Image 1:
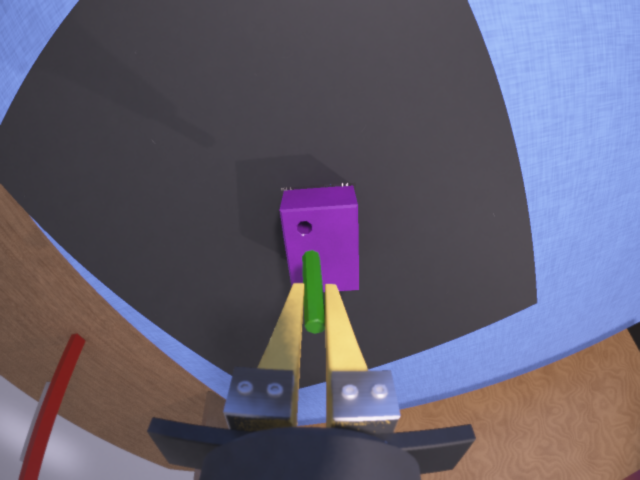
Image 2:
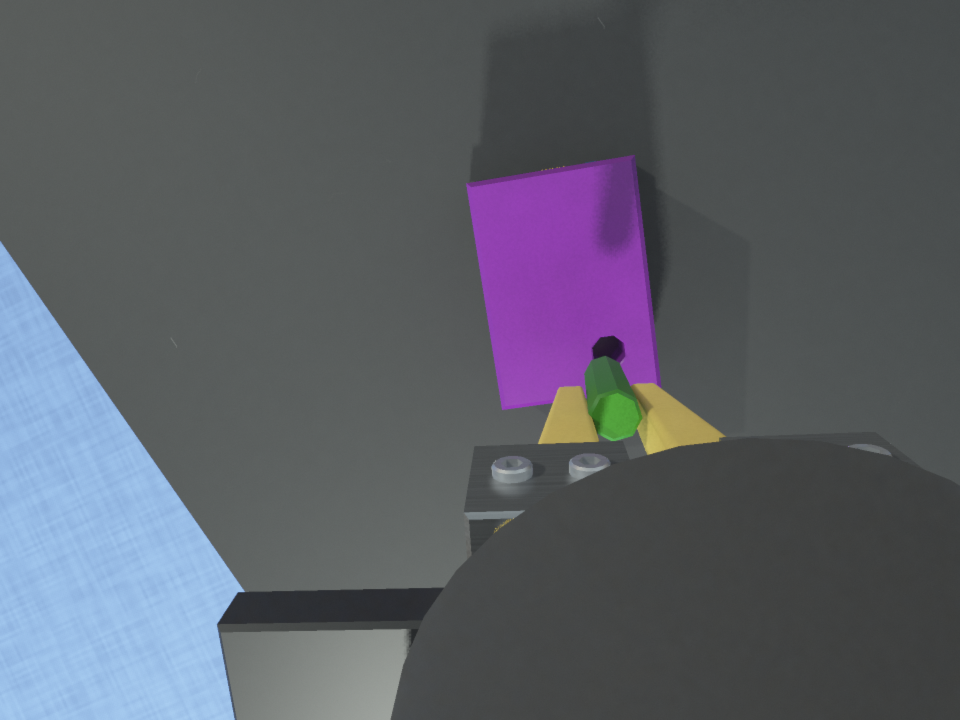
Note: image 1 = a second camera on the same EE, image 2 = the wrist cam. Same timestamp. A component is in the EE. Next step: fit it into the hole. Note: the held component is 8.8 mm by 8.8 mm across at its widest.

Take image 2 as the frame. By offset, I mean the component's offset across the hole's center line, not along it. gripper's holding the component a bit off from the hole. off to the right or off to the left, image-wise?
to the left
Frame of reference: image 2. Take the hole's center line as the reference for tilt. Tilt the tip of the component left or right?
Left
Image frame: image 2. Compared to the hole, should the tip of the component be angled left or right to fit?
Left.
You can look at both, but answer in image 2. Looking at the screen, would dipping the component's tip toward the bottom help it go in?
No
